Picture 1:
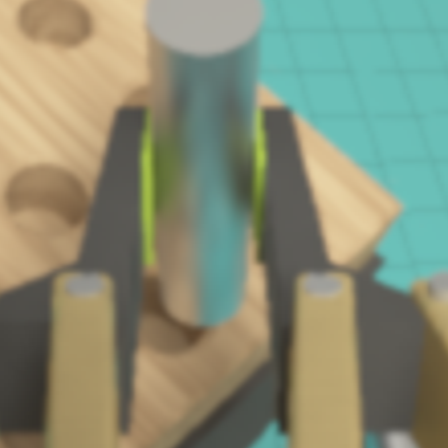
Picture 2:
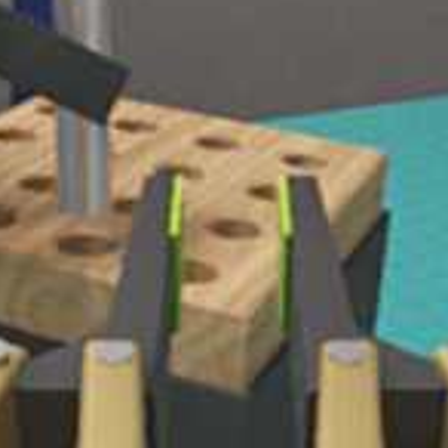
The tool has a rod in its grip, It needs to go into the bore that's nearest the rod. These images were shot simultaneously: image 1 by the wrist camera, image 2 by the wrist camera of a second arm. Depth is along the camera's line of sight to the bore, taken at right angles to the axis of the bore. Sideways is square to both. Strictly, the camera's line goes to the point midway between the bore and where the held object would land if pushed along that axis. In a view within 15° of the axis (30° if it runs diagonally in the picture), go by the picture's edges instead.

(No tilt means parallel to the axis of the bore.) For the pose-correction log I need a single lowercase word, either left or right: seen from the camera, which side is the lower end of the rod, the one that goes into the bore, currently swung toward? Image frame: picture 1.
right
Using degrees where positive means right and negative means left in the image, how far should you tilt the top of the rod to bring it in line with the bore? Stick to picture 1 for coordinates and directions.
12.1°
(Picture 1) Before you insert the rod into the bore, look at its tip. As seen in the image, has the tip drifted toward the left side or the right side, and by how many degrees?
The right side, 12.1 degrees
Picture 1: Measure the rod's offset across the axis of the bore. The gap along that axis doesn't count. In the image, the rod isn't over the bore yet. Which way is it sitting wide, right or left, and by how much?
Right, 5 mm
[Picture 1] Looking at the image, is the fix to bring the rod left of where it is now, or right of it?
The fix is to bring it left.
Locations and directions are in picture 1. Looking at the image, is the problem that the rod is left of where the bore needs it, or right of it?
It's right of it.
